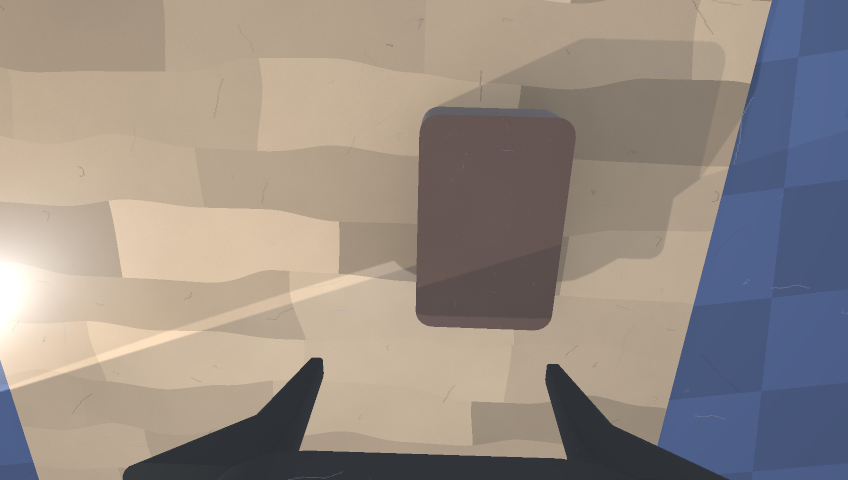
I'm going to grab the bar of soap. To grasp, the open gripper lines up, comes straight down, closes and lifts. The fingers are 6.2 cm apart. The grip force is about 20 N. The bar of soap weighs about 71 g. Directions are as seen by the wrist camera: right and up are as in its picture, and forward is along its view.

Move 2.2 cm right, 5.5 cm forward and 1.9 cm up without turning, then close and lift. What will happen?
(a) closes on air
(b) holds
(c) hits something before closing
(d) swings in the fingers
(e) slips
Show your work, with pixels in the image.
Open fingertips: (408, 281) and (568, 285)
Their height above the table: 1.1 cm
Way in: clear.
The fingers overlap it by 1.2 cm from their tips.
Width at the pads: 5.0 cm
Once gripped, the pads press on it head-on.
Weight: about 71 g
Center of mass: (487, 220), 2.6 cm horizontally from the middle of where it's gripped
The pads can hold that.
Answer: b
